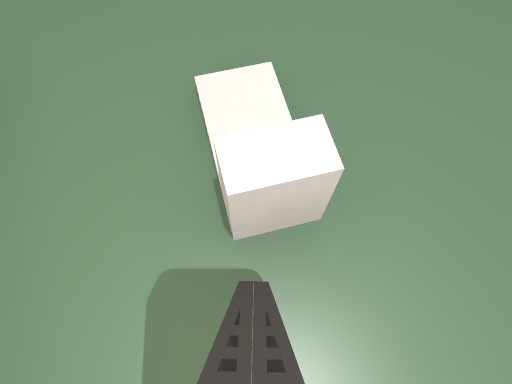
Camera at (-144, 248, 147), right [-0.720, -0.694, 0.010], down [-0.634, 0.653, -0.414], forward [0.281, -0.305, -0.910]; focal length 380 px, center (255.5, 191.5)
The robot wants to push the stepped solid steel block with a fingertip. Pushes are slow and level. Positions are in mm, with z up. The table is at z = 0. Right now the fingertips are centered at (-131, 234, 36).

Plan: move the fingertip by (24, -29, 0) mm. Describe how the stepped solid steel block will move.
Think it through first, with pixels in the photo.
The push goes from (253, 290) to (261, 173).
In the photo, it goes mostly up.
The center of mass is at (263, 158). Projected to the push's height, it's at (264, 129).
The push's line passes through the center of mass.
Pushing up, through the center of mass, slides it with almost no turn.
Answer: It slides along with almost no turn.
